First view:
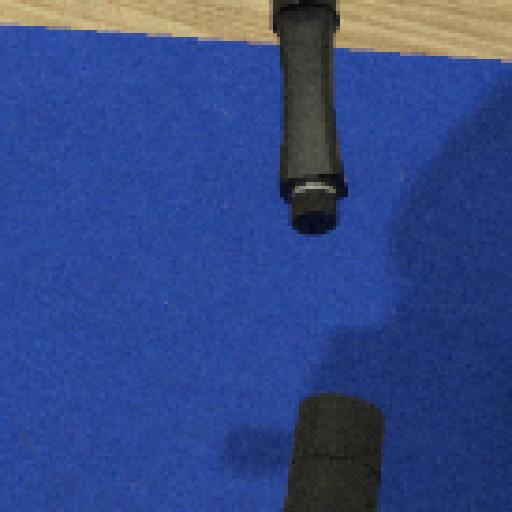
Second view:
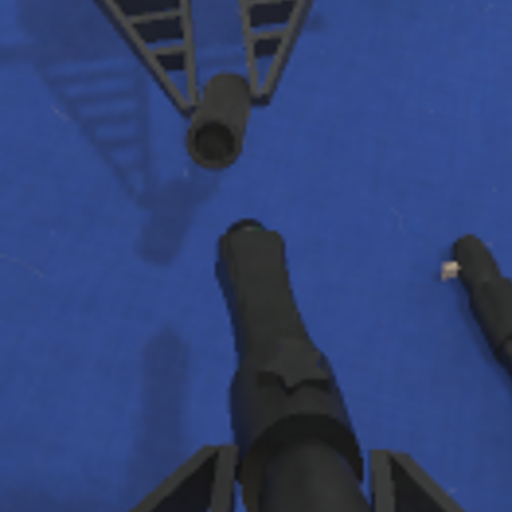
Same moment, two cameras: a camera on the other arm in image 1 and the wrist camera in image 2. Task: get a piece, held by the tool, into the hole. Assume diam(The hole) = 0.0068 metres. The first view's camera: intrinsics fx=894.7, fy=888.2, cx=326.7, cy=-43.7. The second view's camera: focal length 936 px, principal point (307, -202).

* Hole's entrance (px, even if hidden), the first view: (342, 409)
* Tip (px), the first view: (314, 223)
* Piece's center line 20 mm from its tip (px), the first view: (309, 102)
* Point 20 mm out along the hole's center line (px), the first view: (362, 243)
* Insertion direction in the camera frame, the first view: [-0.13, 0.68, -0.72]
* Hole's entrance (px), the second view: (214, 142)
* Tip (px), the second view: (246, 240)
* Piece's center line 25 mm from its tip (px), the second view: (269, 337)
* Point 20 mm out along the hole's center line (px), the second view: (198, 195)
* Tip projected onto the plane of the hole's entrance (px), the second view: (257, 168)
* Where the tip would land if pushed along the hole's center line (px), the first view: (283, 418)
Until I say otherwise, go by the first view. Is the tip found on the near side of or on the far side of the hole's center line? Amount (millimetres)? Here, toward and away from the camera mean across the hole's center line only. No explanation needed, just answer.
5.5 mm to the far side
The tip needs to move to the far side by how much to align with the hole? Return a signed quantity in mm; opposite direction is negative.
-5.5
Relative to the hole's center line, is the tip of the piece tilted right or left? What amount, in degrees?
11 degrees right
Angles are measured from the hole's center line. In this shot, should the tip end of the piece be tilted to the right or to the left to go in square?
It should be tilted to the left.
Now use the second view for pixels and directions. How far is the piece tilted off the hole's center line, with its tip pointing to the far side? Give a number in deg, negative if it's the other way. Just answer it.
+5
